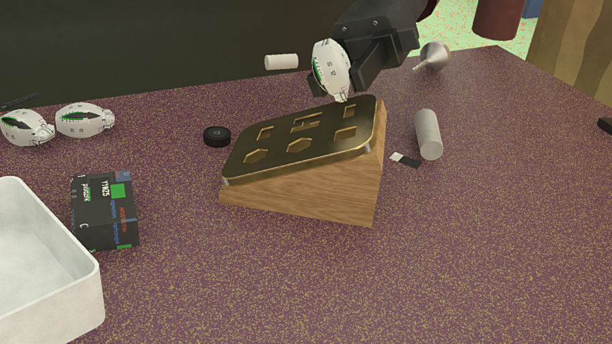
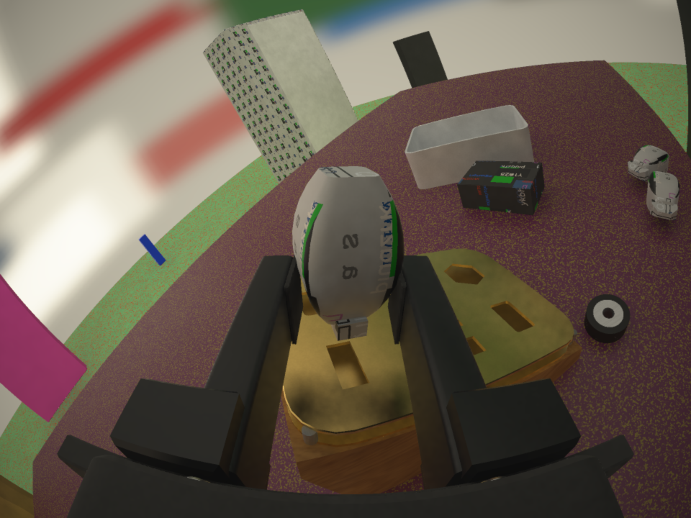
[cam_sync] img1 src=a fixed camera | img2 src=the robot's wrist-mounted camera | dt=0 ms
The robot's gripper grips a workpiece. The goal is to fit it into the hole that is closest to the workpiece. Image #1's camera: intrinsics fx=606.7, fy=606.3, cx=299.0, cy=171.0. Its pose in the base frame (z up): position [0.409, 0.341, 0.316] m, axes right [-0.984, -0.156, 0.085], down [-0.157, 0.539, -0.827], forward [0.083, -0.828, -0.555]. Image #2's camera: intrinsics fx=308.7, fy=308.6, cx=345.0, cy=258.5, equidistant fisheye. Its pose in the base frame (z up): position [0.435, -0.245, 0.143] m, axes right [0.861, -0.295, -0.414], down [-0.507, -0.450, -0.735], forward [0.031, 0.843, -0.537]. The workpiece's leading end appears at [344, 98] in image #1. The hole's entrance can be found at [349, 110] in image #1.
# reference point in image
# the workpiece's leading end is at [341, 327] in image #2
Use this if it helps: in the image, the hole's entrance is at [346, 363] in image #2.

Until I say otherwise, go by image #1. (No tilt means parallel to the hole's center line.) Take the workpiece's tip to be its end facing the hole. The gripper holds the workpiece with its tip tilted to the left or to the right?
The tip is tilted to the right.
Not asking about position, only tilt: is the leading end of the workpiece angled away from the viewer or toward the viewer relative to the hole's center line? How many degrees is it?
Toward, 1°
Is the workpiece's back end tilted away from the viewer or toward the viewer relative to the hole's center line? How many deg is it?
Away, 1°
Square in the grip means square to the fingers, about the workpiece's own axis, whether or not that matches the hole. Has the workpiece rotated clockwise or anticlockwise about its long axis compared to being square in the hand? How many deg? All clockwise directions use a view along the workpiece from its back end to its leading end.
Anticlockwise, 17°
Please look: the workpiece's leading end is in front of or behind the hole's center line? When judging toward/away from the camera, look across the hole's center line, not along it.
In front
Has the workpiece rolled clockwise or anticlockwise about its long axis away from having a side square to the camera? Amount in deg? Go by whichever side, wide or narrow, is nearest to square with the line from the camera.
Clockwise, 15°
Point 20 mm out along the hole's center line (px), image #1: [342, 92]
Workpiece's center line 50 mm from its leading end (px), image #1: [324, 49]
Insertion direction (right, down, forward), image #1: [0.35, 0.81, 0.46]
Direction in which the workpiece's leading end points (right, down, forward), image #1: [0.38, 0.81, 0.45]
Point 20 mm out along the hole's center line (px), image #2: [346, 324]
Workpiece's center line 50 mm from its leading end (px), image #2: [347, 192]
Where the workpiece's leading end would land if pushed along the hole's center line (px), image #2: [341, 356]
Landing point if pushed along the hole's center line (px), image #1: [349, 112]
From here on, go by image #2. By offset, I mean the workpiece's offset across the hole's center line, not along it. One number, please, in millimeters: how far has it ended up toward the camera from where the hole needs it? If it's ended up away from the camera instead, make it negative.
-3.9 mm
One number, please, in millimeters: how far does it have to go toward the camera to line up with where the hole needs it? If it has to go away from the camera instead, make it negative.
+3.9 mm
